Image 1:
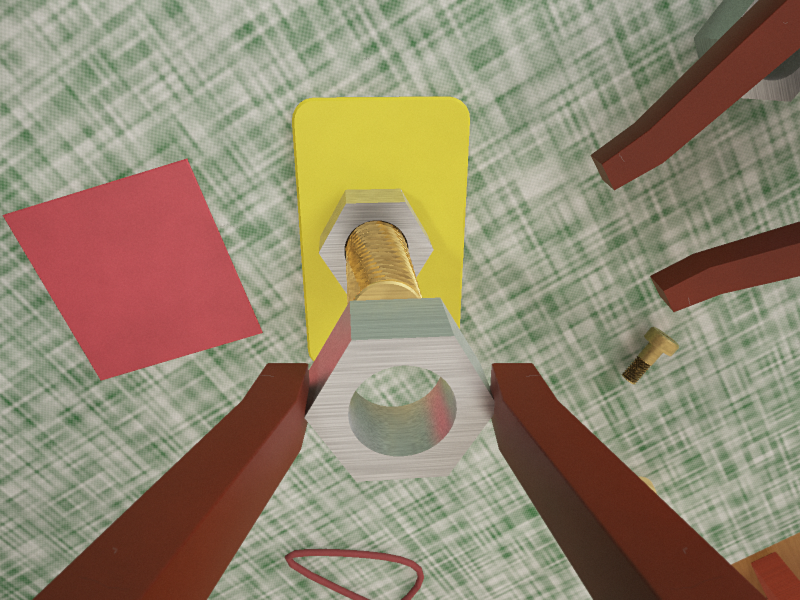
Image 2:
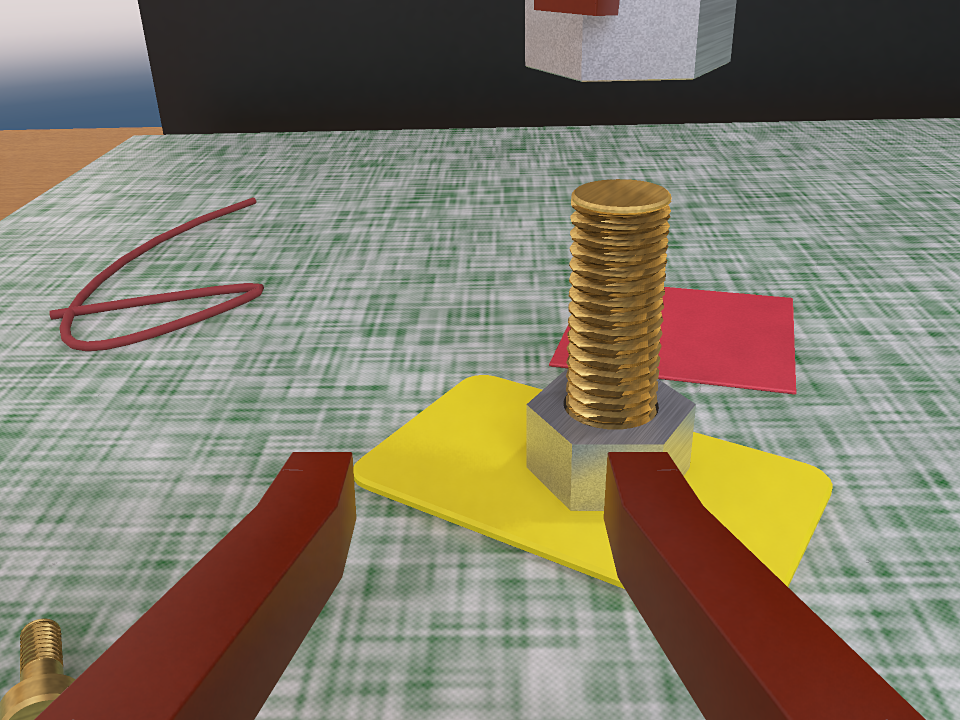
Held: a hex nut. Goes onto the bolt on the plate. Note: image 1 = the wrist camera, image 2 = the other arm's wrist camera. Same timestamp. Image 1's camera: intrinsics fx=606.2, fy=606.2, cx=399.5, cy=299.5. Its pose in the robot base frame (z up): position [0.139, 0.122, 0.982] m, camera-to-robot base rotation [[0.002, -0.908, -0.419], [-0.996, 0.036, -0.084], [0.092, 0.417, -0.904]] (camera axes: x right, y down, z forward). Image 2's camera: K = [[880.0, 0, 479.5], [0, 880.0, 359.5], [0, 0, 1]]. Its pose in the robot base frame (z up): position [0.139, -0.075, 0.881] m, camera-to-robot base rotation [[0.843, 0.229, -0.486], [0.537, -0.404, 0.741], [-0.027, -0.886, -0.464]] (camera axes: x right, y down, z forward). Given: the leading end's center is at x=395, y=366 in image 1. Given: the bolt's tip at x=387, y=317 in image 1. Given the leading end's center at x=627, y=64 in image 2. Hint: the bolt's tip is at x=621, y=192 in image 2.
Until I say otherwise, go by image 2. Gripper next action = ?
It's lined up and straight, so guide it straight on.
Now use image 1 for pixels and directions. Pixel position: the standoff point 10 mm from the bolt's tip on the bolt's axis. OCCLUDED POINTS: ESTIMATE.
x=389, y=332
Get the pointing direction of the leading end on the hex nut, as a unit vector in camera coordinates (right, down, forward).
[-0.09, -0.42, 0.90]
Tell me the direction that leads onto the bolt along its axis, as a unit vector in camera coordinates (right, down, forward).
[-0.09, -0.42, 0.90]
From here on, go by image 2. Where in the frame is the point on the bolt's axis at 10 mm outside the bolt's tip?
x=623, y=149
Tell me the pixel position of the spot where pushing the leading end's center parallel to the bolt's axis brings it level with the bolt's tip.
x=620, y=192
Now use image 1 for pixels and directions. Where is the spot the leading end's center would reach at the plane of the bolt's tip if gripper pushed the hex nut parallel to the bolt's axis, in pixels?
x=387, y=317
